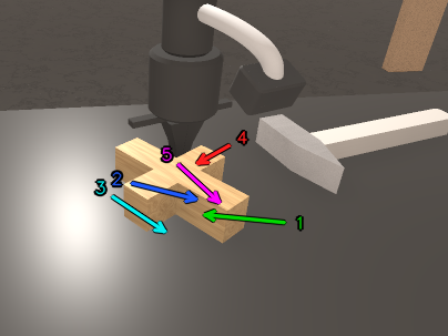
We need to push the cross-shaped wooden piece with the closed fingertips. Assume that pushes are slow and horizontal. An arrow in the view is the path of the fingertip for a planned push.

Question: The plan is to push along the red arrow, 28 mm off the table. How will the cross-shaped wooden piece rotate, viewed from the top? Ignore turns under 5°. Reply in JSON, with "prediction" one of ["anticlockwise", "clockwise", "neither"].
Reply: {"prediction": "neither"}
